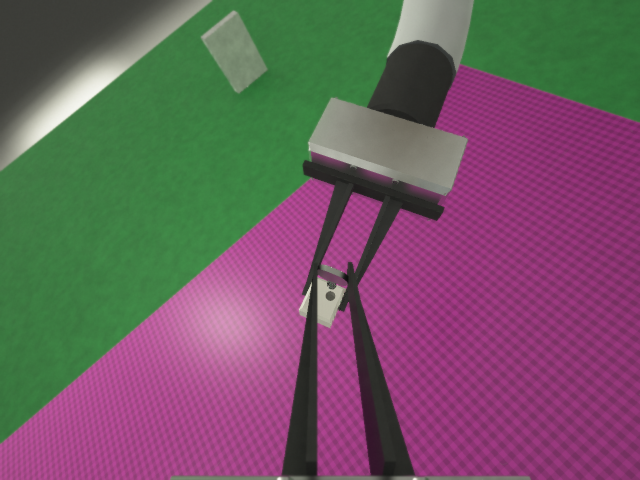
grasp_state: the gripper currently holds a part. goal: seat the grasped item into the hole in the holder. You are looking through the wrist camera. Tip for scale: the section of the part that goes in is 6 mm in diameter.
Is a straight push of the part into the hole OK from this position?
Yes. It's lined up and straight, so push it straight in.
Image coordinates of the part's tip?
(331,285)
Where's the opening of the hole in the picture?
(330,295)
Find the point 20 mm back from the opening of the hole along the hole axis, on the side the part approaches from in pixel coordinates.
(331,286)
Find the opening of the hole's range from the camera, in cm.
23.3 cm
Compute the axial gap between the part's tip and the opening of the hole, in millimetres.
23.0
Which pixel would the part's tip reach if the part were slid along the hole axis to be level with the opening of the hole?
(330,295)
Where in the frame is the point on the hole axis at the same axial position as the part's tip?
(331,285)
